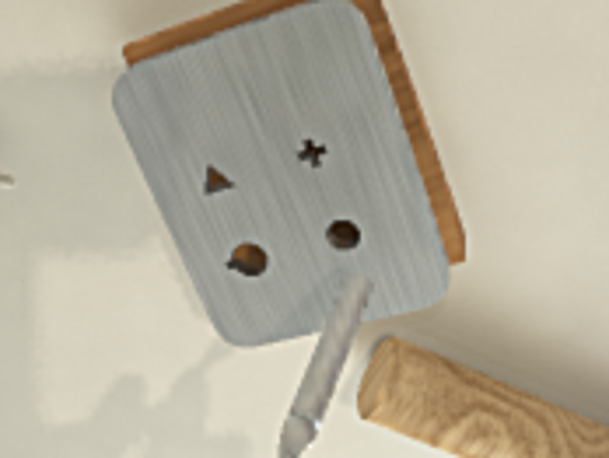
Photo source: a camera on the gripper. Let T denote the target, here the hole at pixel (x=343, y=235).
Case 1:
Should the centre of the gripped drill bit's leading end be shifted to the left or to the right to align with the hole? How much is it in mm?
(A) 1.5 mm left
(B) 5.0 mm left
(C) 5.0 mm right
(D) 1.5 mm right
B

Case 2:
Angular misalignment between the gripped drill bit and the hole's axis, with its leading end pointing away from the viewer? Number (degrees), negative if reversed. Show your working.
If it were straight, the gripped drill bit would be seen about 30° from end-on
It's seen about 51° from end-on
Its back end leans 51 - 30 = 21° away from the viewer, so its leading end points toward the viewer
Answer: -21

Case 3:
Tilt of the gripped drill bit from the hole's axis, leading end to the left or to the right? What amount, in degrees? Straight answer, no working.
7° right

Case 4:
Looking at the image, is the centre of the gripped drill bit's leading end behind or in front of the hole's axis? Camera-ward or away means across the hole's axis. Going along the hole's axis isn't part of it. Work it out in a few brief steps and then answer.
Leading end at (359, 280), hole at (343, 235)
Gap along the axis ≈ 8.6 mm
Pushed straight in, it lands at (363, 260)
Its miss has a component of 19.8 px away from the viewer
Scale that way ≈ 4.49 px/mm
Offset = 19.8 / 4.49 = 4.4 mm
Answer: behind
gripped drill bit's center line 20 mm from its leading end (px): (327, 362)
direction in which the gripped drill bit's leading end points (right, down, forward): [0.36, -0.72, 0.59]
